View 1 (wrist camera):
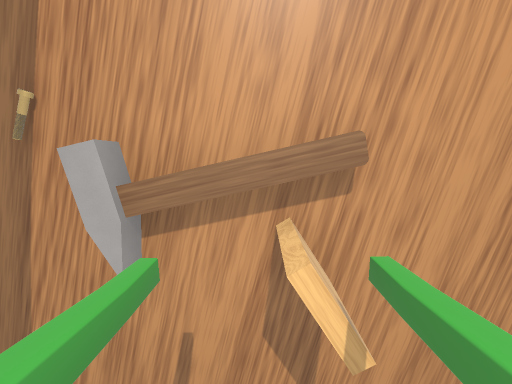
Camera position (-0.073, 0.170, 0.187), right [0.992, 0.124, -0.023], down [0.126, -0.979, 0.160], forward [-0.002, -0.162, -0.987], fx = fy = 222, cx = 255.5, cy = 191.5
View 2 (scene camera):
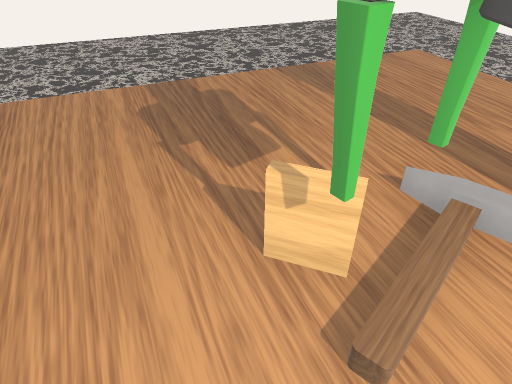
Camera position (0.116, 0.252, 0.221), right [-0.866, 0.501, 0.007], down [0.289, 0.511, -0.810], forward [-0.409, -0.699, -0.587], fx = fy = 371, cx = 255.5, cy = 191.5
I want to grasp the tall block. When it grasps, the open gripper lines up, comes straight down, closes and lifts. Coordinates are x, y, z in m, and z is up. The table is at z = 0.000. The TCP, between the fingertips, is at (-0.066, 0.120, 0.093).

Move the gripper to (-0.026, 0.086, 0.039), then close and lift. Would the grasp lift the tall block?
Yes
